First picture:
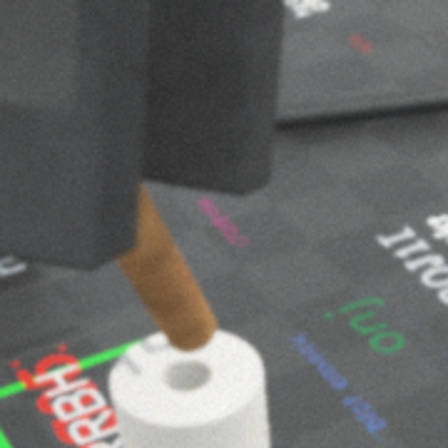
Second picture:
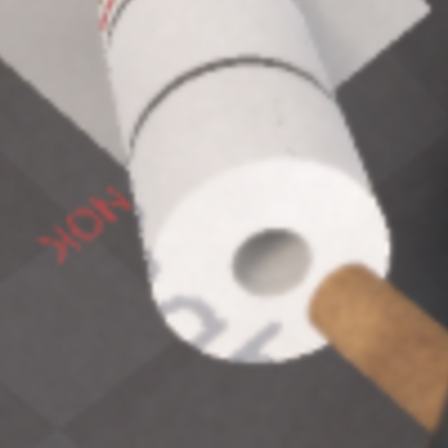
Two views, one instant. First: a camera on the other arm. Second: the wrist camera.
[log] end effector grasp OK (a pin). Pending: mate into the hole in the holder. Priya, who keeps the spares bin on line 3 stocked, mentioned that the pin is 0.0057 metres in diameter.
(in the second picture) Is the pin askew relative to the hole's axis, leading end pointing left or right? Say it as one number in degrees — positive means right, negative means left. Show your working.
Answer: Leading end at [341, 297]
10 mm back along its center line: [427, 371]
If it were straight, that would be at [368, 375]
The difference has a component of 58.9 px right
At about 15.31 px/mm, that's 58.9 / 15.31 = 3.8 mm
Its rear end leans asin(3.8 / 10) = 22° that way, so its leading end points left
So: -22
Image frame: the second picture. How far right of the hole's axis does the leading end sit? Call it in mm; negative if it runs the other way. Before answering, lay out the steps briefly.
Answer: Leading end at [341, 297], hole at [272, 262]
Gap along the axis ≈ 9.3 mm
Pushed straight in, it lands at [318, 232]
Its miss has a component of 53.4 px right
Scale that way ≈ 13.96 px/mm
Offset = 53.4 / 13.96 = 3.8 mm
So: 3.8
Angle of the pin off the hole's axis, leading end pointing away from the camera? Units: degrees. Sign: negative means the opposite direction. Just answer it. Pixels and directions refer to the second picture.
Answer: -12
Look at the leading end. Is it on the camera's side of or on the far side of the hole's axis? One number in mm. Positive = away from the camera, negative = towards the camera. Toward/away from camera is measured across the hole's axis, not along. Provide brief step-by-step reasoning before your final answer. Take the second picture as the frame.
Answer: The second picture: leading end at [341, 297], hole at [272, 262]
The first picture: leading end at [190, 329], hole at [186, 375]
Let g be the gap along the axis, d the offset away from the second picture's camera, and s the offset to the right in the second picture
s ≈ 3.8 mm
In the second picture it looks 3.8 mm out along the axis: 0.53 g + 0.85 d - 0.02 s = 3.8
In the first picture it looks 4.8 mm out along the axis: 0.78 g + 0.02 d - 0.63 s = 4.8
Solving: g = 9.3 mm, d = -1.2 mm
So: -1.2
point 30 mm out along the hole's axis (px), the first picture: [154, 140]
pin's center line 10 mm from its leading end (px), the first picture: [163, 283]
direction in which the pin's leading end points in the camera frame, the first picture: [0.11, 0.36, 0.93]
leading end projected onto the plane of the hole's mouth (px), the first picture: [199, 395]
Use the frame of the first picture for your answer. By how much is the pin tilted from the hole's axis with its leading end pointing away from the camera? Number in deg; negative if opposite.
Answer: 23
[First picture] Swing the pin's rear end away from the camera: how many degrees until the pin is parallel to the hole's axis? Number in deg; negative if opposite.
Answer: 23
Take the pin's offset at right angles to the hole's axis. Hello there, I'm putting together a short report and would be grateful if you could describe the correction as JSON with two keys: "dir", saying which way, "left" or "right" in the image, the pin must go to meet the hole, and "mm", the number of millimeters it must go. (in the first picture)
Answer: {"dir": "left", "mm": 1.1}
